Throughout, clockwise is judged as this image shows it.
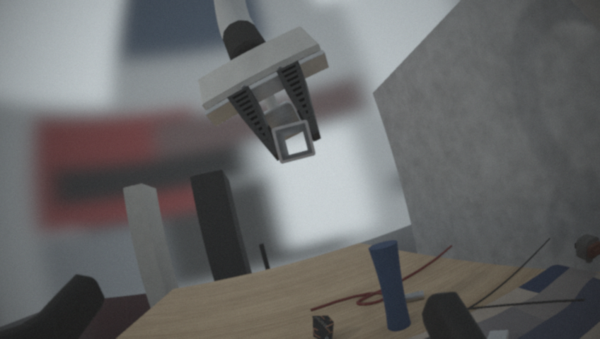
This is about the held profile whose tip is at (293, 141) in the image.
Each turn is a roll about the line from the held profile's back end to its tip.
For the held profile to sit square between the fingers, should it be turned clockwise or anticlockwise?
Anticlockwise

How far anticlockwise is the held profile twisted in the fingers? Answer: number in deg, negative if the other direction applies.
-13
